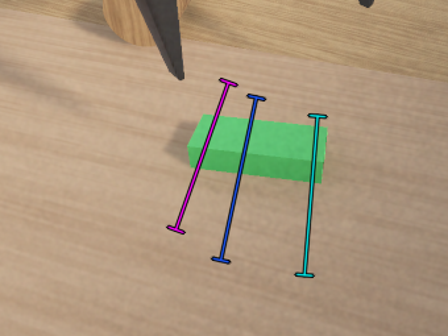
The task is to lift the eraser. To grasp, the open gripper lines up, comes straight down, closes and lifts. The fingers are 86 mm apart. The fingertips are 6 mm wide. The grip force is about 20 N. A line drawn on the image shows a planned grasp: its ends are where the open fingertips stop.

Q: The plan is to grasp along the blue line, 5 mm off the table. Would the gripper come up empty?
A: No
